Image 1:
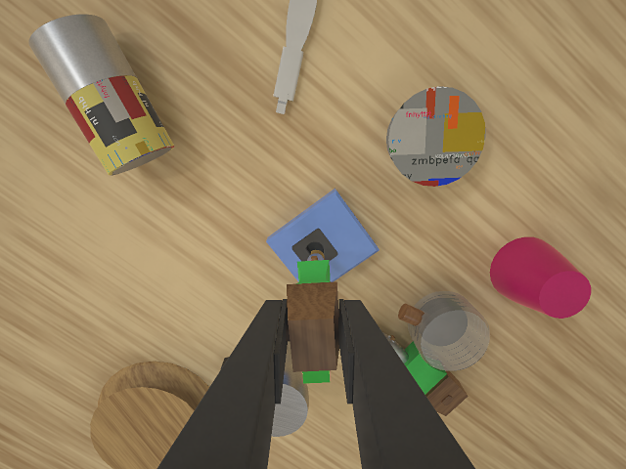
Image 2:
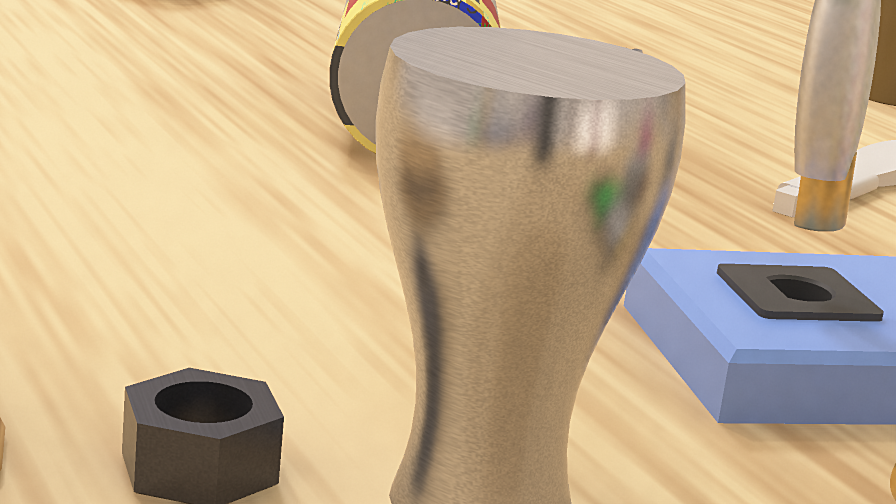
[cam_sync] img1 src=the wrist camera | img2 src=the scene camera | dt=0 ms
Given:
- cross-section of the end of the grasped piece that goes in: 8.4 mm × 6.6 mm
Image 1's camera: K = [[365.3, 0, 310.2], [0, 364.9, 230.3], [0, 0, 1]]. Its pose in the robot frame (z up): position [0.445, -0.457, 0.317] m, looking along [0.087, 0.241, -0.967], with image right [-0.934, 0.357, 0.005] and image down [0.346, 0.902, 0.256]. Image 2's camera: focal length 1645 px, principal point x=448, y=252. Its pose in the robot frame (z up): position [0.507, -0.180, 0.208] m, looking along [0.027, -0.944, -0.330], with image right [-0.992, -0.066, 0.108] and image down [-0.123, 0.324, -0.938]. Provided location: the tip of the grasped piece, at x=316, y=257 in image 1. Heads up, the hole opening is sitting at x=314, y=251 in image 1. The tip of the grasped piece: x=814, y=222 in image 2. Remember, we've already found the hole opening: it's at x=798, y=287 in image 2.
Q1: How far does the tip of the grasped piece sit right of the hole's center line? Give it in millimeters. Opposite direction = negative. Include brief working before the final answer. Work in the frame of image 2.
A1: Leading end at x=814, y=222, hole at x=798, y=287
Gap along the axis ≈ 10.0 mm
Pushed straight in, it lands at x=802, y=288
Its miss has a component of 3.2 px right
Scale that way ≈ 7.26 px/mm
Offset = 3.2 / 7.26 = 0.4 mm
=> +0.4
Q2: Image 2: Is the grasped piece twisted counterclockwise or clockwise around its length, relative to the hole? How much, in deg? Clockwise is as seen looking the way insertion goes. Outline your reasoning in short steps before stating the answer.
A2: Across its leading end, its midline runs from x=792, y=218 to x=837, y=225
Matched to the hole, that would run from x=793, y=222 to x=835, y=221
So it's rolled about 32° clockwise
=> 32° clockwise
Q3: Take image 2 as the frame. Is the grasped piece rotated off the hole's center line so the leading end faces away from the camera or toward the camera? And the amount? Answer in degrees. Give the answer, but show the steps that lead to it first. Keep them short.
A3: Leading end at x=814, y=222
20 mm back along its center line: x=835, y=81
If it were straight, that would be at x=841, y=81
The difference has a component of 0.7 px toward the camera
At about 1.5 px/mm, that's 0.7 / 1.5 = 0.5 mm
Its rear end leans asin(0.5 / 20) = 1° that way, so its leading end points away from the camera
=> 1° away
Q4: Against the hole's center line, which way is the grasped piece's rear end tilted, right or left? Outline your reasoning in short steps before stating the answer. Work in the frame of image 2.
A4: Leading end at x=814, y=222
20 mm back along its center line: x=835, y=81
If it were straight, that would be at x=841, y=81
The difference has a component of 5.7 px left
At about 7.6 px/mm, that's 5.7 / 7.6 = 0.8 mm
Its rear end leans asin(0.8 / 20) = 2° that way, so its leading end points right
=> Left
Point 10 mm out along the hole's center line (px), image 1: x=315, y=257
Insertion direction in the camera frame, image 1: [-0.01, -0.26, 0.97]
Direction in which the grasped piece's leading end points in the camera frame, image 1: [0.03, -0.28, 0.96]
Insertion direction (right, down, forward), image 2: [-0.11, 0.94, 0.33]
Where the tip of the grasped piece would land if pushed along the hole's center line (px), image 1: x=315, y=251
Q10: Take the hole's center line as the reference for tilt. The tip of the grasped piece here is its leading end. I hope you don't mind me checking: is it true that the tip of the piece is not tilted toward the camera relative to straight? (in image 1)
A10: No
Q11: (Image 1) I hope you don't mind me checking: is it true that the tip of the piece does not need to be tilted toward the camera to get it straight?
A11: Yes
